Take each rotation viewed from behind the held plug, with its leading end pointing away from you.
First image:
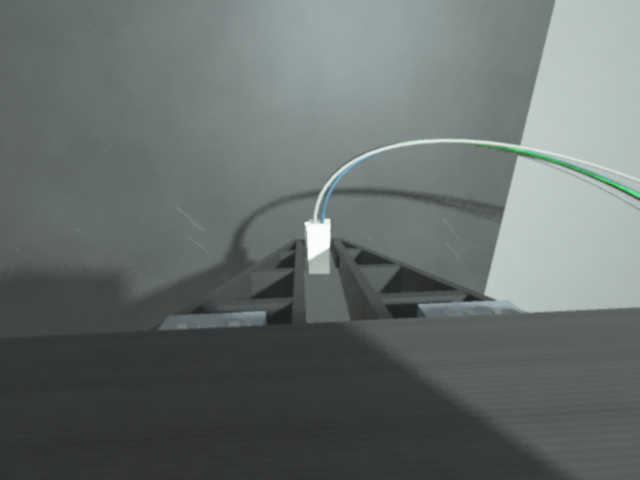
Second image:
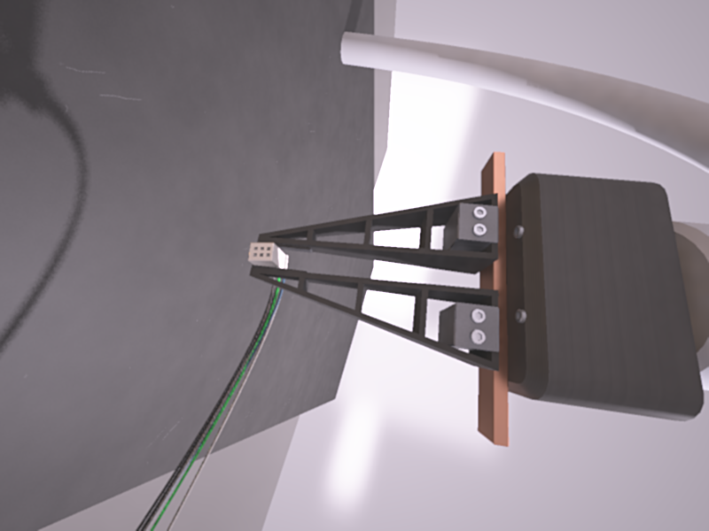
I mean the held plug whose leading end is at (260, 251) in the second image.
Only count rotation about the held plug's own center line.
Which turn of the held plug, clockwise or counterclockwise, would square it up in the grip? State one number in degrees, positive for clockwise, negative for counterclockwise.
-6
